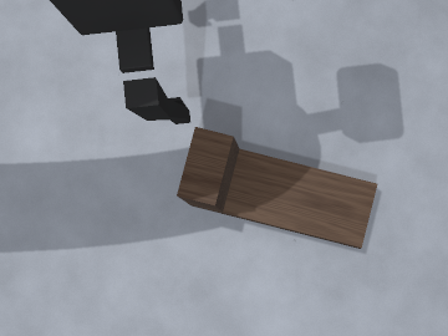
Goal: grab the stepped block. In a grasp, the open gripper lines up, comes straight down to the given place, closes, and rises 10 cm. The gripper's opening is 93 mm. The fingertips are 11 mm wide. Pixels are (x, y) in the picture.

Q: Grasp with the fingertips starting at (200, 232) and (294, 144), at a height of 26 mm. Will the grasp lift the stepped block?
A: No.
